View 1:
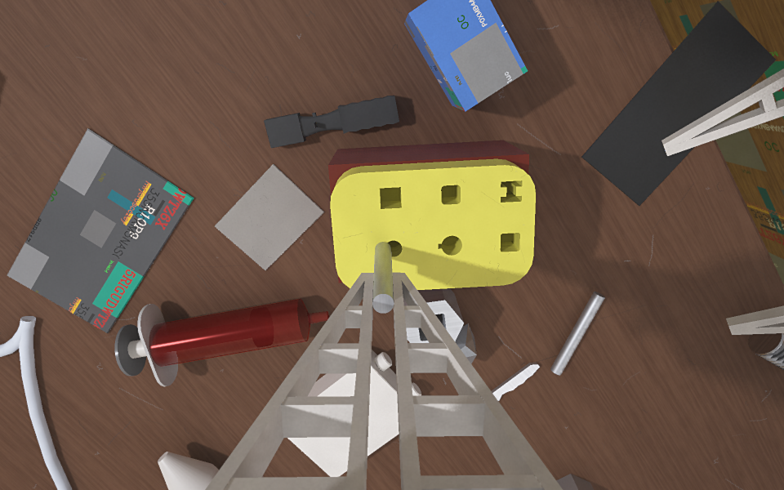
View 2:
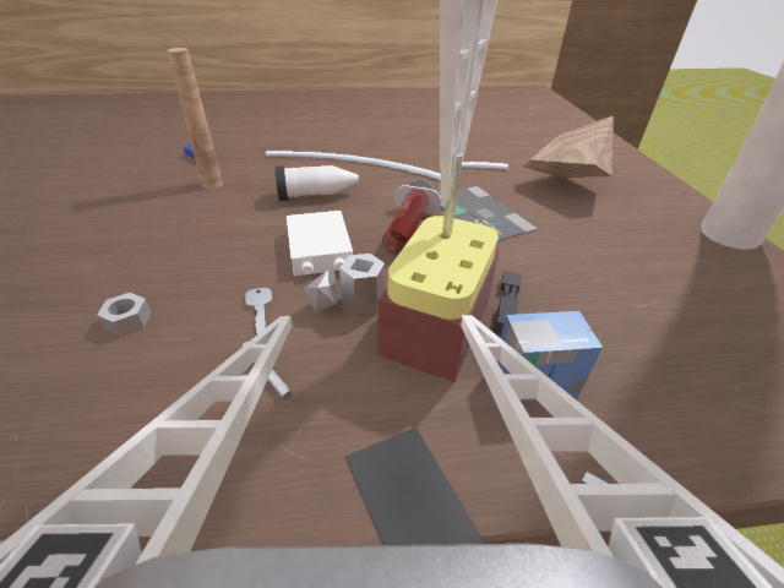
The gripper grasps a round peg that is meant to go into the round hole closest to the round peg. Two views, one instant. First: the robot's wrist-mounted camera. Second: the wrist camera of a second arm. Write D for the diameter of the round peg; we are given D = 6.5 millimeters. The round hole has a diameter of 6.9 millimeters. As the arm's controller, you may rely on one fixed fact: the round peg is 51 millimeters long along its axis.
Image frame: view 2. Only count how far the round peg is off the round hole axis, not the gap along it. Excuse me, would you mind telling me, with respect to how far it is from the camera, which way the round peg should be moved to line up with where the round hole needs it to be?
Nearer the camera
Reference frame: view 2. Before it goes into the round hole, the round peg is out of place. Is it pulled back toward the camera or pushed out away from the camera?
Pushed out
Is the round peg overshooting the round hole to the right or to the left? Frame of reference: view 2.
right
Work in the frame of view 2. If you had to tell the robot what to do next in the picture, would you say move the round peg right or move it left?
I'd say move it left.
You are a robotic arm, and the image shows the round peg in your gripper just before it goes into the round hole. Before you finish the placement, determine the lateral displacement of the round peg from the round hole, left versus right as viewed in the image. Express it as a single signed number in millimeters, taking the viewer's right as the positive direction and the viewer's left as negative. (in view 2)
+1.1 mm
